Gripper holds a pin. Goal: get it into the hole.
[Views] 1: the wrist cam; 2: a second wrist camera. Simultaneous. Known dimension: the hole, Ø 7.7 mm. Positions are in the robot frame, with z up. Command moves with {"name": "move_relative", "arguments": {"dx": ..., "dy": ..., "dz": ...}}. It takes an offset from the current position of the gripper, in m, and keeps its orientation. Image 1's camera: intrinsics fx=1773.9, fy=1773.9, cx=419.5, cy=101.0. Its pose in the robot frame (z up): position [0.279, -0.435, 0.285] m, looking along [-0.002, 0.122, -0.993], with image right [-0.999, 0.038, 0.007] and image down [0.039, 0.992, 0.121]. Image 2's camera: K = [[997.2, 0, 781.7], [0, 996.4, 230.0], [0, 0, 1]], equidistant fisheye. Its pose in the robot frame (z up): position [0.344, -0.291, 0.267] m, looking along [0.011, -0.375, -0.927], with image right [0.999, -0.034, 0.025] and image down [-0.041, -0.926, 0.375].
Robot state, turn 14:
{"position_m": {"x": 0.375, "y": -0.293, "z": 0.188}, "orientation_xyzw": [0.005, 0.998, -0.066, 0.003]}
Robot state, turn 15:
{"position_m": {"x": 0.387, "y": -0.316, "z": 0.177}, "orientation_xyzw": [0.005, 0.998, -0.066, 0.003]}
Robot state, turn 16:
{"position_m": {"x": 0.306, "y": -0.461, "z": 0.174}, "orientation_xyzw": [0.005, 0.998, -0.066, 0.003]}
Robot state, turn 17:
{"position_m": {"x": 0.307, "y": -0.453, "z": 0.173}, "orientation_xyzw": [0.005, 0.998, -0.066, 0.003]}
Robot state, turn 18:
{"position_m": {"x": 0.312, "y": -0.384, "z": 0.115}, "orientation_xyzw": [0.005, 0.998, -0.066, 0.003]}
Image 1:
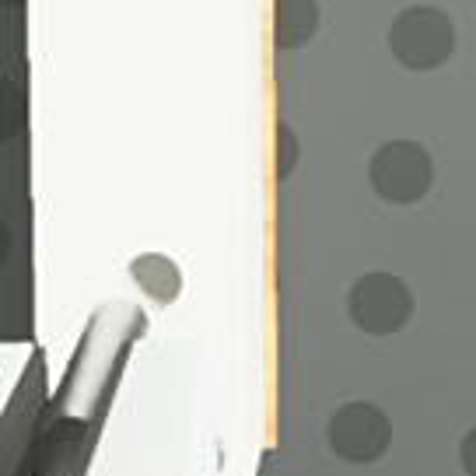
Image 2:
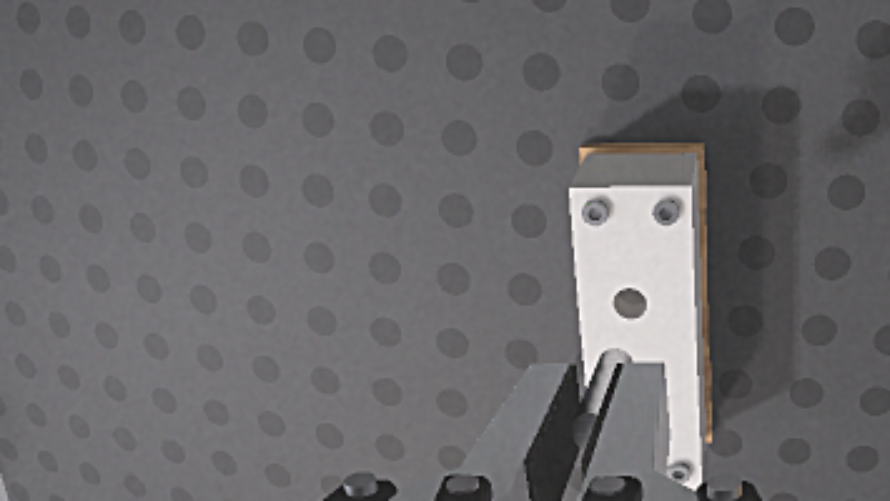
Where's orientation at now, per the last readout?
[0.005, 0.998, -0.066, 0.003]

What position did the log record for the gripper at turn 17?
{"x": 0.307, "y": -0.453, "z": 0.173}

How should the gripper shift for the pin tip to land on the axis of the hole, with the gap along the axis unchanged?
{"name": "move_relative", "arguments": {"dx": 0.000, "dy": 0.001, "dz": 0.000}}
